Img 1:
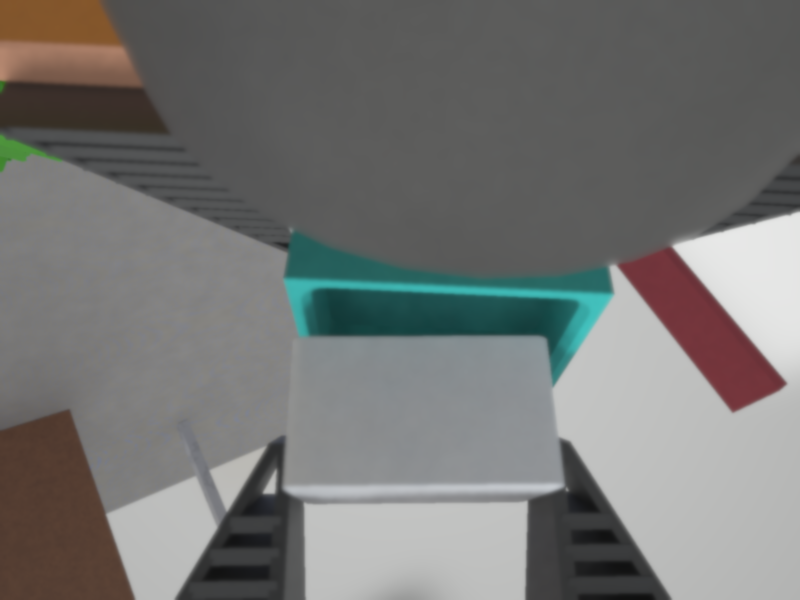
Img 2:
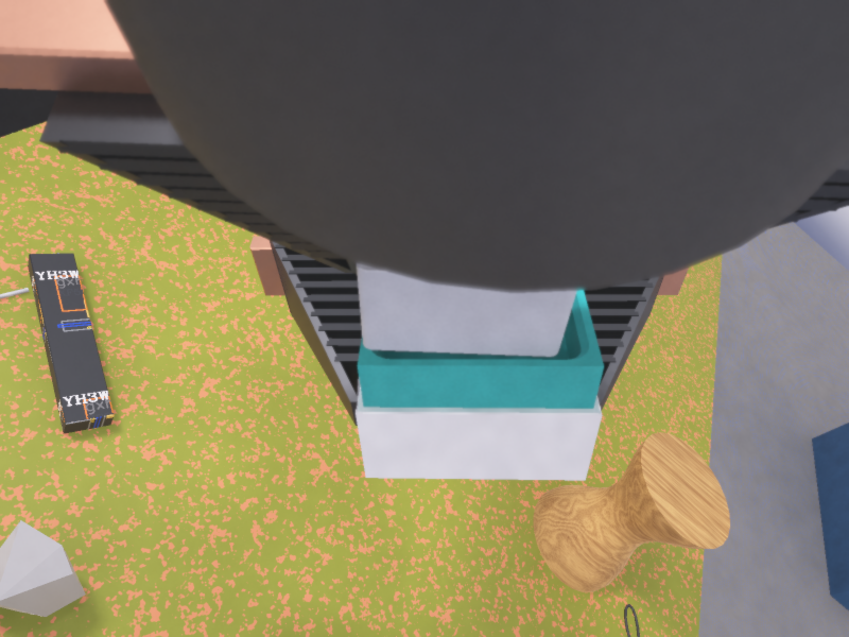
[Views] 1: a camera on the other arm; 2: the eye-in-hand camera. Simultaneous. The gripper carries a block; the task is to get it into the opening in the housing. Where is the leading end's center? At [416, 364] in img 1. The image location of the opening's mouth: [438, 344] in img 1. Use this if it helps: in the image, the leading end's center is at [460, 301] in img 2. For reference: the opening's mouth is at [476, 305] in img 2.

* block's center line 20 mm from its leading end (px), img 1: [419, 484]
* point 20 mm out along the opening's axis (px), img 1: [437, 460]
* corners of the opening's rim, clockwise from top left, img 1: [307, 291], [586, 304], [538, 385], [325, 375]
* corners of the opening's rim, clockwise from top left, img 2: [386, 263], [562, 263], [584, 354], [374, 354]
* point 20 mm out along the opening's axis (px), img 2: [479, 227]
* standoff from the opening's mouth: 2.9 mm
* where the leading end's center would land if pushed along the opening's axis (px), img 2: [460, 312]
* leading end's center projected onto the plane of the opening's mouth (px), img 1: [416, 349]
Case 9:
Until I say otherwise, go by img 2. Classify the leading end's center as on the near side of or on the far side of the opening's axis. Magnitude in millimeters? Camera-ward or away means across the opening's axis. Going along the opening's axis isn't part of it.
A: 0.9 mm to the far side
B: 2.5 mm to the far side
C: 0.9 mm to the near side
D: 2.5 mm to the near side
D
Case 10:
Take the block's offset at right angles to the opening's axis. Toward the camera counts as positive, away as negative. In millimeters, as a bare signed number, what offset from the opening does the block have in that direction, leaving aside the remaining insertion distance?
2.5
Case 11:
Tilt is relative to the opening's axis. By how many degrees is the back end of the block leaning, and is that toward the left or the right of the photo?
3°, toward the right.
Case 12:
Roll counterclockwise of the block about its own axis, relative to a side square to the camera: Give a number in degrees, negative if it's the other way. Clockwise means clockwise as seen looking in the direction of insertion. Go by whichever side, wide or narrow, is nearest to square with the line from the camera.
5
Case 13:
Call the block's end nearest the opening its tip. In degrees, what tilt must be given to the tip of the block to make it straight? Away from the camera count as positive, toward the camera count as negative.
-7°
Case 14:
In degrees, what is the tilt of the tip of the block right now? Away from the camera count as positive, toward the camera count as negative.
+7°
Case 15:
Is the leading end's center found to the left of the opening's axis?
yes
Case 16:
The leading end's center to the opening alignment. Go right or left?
right
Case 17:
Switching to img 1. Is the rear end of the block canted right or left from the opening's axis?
right
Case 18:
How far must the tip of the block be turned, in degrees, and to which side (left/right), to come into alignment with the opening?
3 degrees, right
